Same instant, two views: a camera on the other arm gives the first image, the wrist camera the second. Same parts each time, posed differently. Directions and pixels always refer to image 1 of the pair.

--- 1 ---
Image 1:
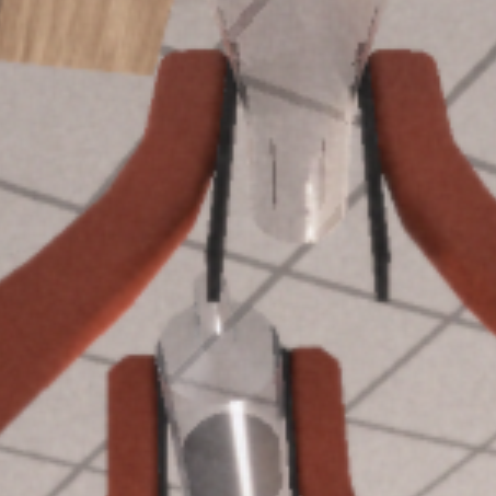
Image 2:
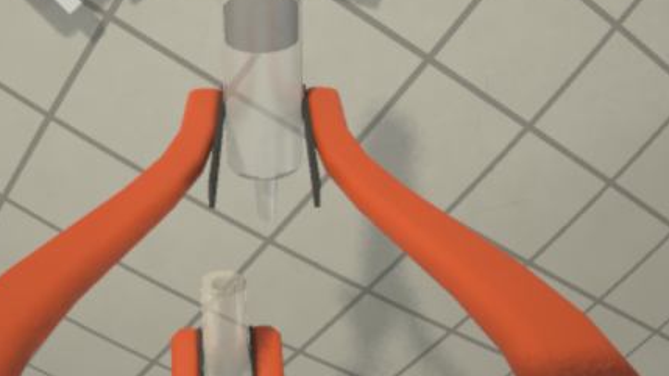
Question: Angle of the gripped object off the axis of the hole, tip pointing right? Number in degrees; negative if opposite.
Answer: -1
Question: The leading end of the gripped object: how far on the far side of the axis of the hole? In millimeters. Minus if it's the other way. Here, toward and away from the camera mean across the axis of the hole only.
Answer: +0.7

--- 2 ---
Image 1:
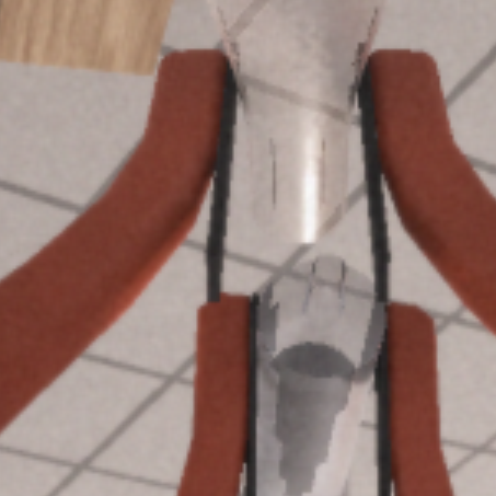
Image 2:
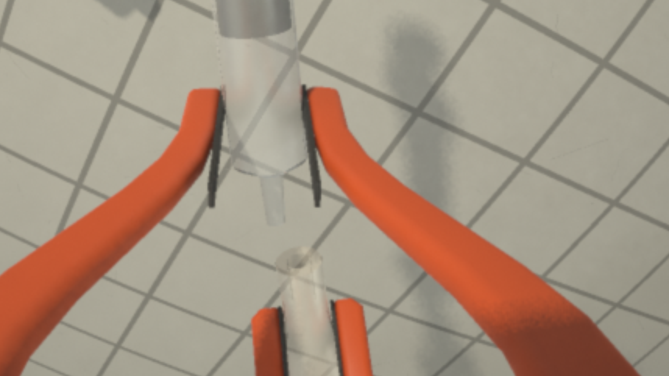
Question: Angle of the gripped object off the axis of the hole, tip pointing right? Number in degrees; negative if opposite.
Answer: +2
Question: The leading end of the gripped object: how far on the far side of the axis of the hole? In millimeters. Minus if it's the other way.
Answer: -1.1

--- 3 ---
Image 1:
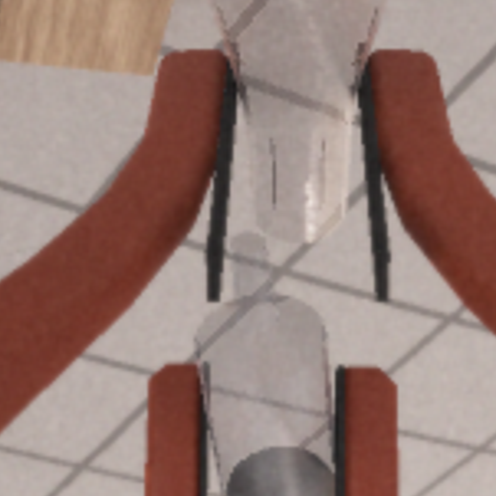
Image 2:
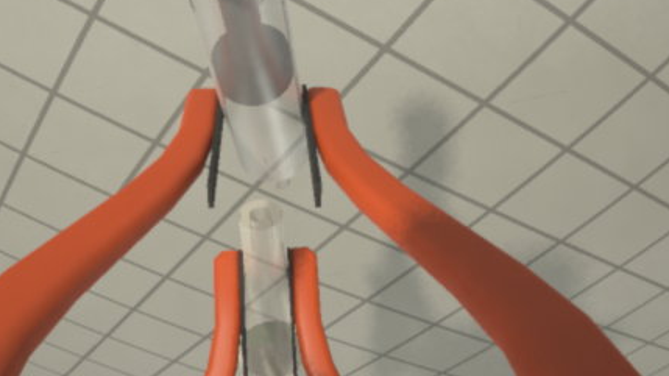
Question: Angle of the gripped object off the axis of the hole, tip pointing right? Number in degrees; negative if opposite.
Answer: -4
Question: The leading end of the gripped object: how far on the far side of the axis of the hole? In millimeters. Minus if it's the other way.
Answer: +0.7
